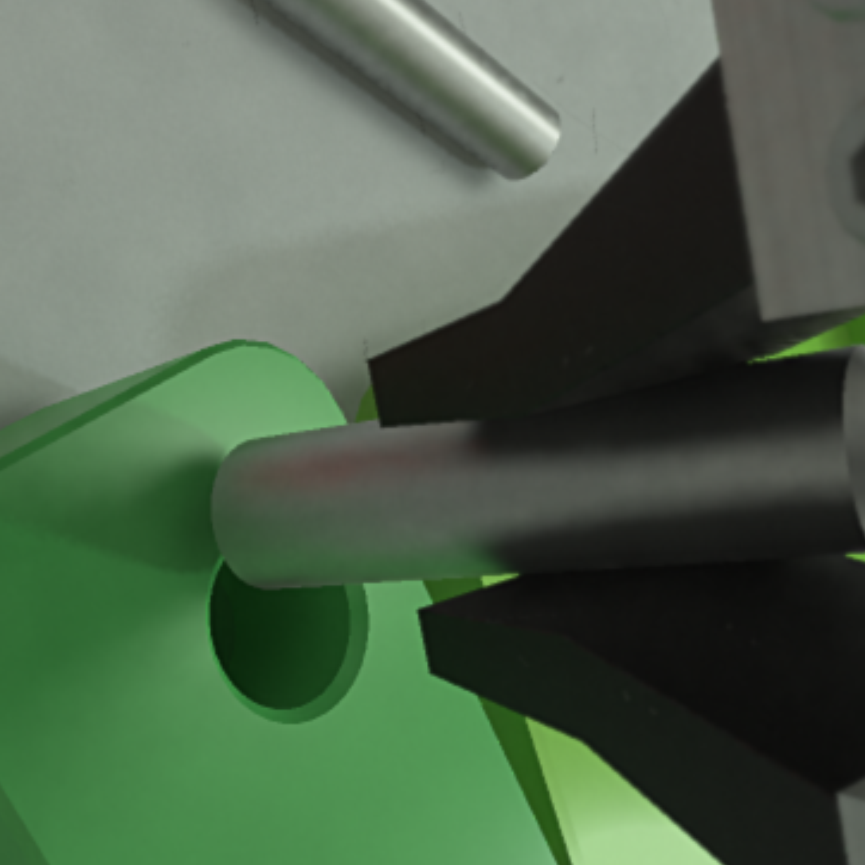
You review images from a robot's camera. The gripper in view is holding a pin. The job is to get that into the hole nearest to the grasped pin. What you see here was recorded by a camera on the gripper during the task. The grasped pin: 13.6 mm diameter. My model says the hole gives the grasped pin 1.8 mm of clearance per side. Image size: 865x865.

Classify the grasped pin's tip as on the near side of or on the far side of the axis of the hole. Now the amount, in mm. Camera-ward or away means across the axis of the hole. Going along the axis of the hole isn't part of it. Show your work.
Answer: Tip at (254, 514), hole at (292, 616)
Gap along the axis ≈ 2.5 mm
Pushed straight in, it lands at (237, 518)
Its miss has a component of 39.6 px to the near side
Scale that way ≈ 8.41 px/mm
Offset = 39.6 / 8.41 = 4.7 mm
Answer: Near side, 4.7 mm

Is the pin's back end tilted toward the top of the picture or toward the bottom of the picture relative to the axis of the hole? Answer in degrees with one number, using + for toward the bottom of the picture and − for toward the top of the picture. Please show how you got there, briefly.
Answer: Tip at (254, 514)
50 mm back along its center line: (799, 456)
If it were straight, that would be at (752, 410)
The difference has a component of 48.9 px toward the bottom of the picture
At about 15.34 px/mm, that's 48.9 / 15.34 = 3.2 mm
Its back end leans asin(3.2 / 50) = 4° that way, so its tip points toward the top of the picture
Answer: 4

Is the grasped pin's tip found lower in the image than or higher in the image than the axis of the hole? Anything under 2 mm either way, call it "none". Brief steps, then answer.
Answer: Tip at (254, 514), hole at (292, 616)
Gap along the axis ≈ 2.5 mm
Pushed straight in, it lands at (237, 518)
Its miss has a component of 106.0 px toward the top of the picture
Scale that way ≈ 10.73 px/mm
Offset = 106.0 / 10.73 = 9.9 mm
Answer: Higher

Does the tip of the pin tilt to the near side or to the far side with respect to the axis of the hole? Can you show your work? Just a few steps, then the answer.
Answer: Tip at (254, 514)
50 mm back along its center line: (799, 456)
If it were straight, that would be at (752, 410)
The difference has a component of 46.7 px to the far side
At about 6.96 px/mm, that's 46.7 / 6.96 = 6.7 mm
Its back end leans asin(6.7 / 50) = 8° that way, so its tip points to the near side
Answer: Near side

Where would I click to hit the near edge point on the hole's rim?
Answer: (219, 631)

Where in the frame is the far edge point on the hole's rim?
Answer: (357, 603)

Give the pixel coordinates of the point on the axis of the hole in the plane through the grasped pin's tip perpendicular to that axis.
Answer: (309, 614)

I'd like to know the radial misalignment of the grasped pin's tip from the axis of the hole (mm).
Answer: 10.9 mm
